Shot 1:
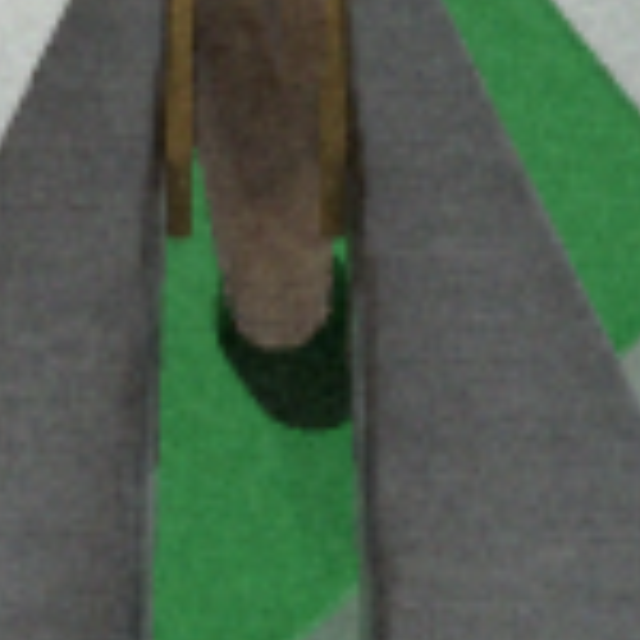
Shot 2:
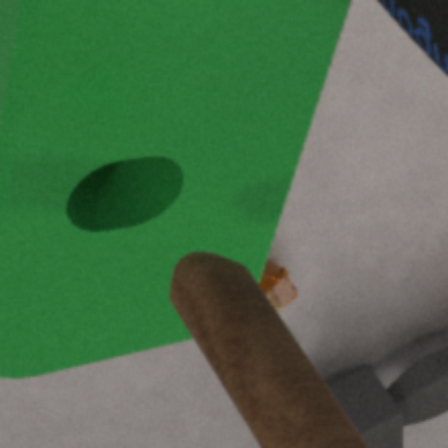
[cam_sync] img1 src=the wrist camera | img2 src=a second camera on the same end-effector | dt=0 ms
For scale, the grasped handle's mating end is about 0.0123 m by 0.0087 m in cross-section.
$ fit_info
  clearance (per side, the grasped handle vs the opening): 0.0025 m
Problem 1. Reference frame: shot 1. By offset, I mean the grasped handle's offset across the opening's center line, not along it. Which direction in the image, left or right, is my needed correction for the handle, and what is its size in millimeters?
Right, 2.6 mm
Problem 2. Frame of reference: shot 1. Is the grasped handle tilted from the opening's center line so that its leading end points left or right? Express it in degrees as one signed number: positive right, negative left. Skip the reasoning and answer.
1
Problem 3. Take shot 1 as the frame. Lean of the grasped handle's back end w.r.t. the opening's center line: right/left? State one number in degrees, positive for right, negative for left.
-1
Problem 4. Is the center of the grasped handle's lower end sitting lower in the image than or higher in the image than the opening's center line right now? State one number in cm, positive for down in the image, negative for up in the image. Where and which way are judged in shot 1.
-0.18
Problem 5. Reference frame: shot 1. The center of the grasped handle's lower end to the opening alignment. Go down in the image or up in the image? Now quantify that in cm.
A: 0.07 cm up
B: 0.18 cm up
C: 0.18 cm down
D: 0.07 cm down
C
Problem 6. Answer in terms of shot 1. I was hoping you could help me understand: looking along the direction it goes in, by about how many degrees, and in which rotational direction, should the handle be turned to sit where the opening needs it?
21° counterclockwise
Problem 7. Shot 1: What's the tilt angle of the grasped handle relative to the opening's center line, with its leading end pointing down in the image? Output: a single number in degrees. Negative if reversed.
-1
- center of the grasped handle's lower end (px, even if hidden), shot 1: (273,279)
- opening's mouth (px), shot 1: (300,331)
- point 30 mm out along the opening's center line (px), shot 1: (305,276)
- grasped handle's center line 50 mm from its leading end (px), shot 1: (266,169)
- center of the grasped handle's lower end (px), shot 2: (197,266)
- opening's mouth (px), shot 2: (126,194)
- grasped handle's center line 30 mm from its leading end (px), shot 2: (299,423)
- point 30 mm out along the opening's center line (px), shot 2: (216,341)
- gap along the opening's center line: 1.72 cm
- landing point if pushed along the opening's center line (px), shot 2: (147,186)
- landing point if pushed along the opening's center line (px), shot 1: (272,309)
